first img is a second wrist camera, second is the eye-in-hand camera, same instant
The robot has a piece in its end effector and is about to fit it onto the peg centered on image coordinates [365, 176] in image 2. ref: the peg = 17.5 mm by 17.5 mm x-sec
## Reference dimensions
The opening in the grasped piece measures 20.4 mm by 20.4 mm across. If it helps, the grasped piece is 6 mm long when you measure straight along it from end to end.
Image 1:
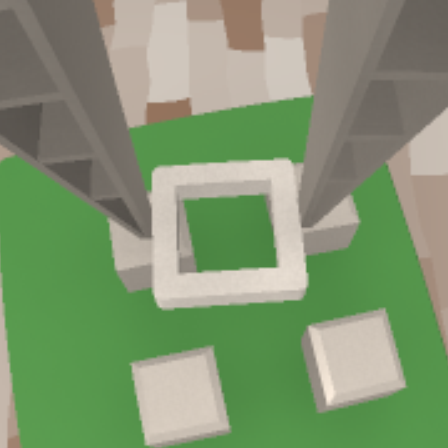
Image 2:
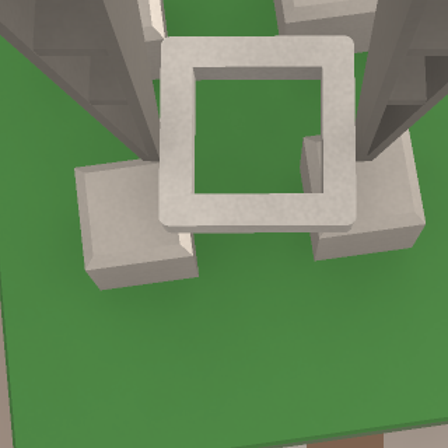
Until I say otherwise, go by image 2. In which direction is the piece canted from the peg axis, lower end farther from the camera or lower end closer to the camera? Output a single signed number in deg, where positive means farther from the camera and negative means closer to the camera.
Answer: 4
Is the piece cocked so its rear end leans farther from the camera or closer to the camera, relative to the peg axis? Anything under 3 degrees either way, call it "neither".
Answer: Closer
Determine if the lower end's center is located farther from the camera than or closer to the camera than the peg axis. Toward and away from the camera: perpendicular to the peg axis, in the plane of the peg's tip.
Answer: Farther
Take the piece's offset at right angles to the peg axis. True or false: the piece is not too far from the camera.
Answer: False
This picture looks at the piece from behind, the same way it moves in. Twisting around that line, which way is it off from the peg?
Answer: Clockwise.
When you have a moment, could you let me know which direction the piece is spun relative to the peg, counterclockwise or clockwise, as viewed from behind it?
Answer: Clockwise
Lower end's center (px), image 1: (226, 237)
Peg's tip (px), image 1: (147, 223)
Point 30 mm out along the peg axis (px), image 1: (122, 155)
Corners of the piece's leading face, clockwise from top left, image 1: (155, 182), (289, 173), (305, 299), (157, 310)
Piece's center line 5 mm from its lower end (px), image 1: (226, 227)
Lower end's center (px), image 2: (257, 140)
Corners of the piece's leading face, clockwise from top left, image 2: (165, 50), (350, 49), (353, 232), (162, 233)
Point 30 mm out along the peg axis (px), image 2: (387, 106)
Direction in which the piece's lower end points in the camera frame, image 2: [0.01, 0.14, 0.99]
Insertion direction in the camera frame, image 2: [0.00, 0.21, 0.98]
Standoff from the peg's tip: 1.9 mm
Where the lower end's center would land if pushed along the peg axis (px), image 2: (257, 144)
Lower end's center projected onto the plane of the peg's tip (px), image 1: (227, 241)
